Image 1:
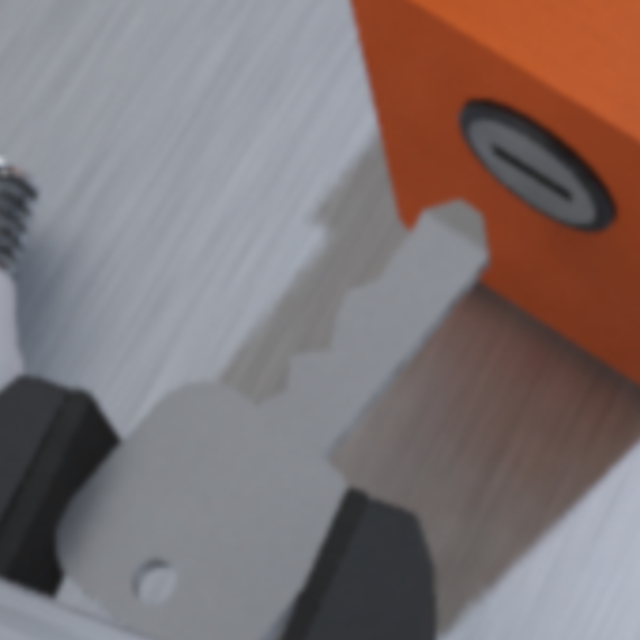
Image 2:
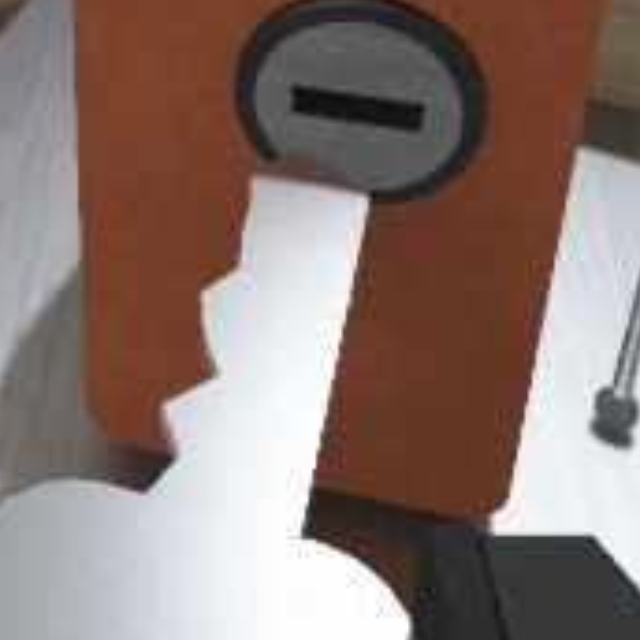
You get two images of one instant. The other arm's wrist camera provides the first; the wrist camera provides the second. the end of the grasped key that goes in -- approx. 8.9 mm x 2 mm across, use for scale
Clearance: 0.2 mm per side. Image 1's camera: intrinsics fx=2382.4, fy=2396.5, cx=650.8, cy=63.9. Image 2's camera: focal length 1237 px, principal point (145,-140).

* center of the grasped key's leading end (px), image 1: (472,211)
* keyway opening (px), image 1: (531,172)
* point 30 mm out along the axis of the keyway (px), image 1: (340,417)
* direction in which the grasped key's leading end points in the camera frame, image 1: [0.60, -0.72, 0.33]
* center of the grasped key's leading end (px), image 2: (309,166)
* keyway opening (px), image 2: (356,108)
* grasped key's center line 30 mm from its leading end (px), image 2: (195,584)
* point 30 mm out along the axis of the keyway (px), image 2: (298,462)
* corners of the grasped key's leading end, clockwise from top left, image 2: (290,151), (329,159), (327,181), (289,173)
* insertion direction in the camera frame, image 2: [0.25, -0.43, 0.87]
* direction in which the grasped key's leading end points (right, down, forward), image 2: [0.29, -0.47, 0.83]
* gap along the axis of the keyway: 6.3 mm
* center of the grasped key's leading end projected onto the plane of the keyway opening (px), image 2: (320,110)
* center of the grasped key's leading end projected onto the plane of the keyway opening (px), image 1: (510,161)

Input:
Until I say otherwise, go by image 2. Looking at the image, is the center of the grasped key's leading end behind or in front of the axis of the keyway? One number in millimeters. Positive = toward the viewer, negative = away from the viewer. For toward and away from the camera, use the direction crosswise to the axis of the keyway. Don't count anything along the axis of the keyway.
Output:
-0.9

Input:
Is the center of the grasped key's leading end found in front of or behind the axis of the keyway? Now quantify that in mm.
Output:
behind, 0.9 mm

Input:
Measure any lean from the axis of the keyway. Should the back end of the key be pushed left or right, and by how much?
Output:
Right, 3°

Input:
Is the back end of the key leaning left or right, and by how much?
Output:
Left, 3°

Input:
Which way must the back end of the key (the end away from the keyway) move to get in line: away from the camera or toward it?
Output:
Toward it

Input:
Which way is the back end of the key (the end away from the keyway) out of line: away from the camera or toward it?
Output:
Away from the camera

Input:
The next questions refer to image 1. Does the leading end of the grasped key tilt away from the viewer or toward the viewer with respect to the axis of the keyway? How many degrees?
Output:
toward, 4°

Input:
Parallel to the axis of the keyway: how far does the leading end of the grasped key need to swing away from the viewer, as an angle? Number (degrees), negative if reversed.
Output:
4

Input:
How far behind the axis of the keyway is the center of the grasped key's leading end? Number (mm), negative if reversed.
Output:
1.4
